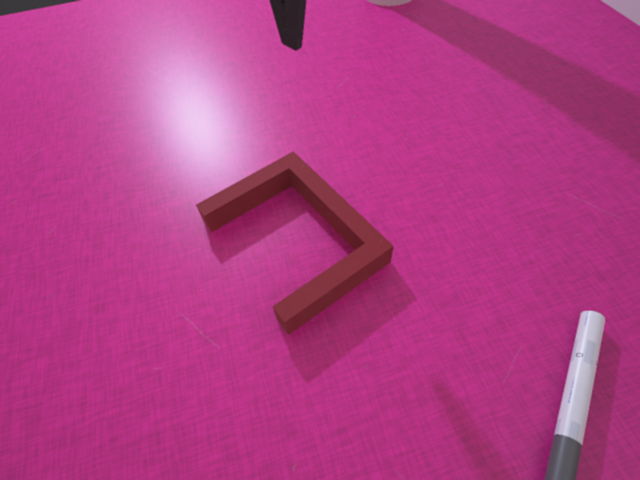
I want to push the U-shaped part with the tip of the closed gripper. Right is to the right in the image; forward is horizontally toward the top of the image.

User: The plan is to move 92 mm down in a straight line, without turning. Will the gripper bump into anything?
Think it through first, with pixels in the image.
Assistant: Path of the gripper's tip: (291, 46) to (302, 140)
Height above the table: 144 mm to 52 mm
Nothing is in the way.
Answer: No
